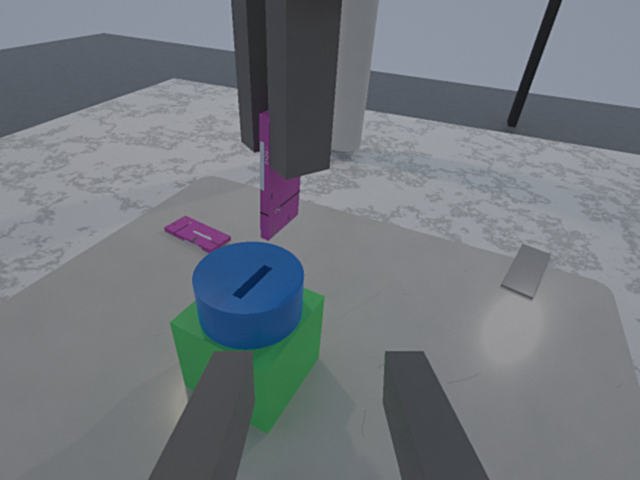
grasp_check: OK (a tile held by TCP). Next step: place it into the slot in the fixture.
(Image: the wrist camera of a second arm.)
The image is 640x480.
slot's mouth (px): (253, 280)
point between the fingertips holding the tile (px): (283, 155)
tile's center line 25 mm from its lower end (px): (281, 183)
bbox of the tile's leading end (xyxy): [260, 212, 298, 241]
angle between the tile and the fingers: 3 deg
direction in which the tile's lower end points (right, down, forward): [-0.09, 0.77, 0.64]
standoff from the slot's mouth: 27.0 mm
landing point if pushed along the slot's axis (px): (279, 266)
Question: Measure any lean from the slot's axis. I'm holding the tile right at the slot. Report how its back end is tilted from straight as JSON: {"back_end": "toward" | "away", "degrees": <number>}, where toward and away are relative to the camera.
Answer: {"back_end": "toward", "degrees": 3}
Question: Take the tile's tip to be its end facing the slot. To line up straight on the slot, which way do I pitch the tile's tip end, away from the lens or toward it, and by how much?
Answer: Toward the lens, 3°
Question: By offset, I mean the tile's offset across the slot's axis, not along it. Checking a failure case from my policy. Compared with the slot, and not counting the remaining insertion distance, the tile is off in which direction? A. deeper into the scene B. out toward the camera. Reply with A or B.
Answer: A
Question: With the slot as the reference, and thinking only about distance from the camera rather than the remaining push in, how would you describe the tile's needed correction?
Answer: Closer to the camera
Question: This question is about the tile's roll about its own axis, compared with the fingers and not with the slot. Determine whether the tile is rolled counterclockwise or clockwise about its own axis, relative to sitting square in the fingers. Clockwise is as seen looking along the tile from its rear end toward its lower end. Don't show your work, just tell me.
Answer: counterclockwise
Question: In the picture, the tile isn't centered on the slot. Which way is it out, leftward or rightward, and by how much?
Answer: Rightward, 14.4 mm
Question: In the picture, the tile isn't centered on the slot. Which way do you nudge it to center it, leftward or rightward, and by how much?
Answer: Leftward, 14.4 mm
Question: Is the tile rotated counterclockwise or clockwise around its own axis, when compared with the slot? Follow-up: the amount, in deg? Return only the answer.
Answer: clockwise, 1 deg
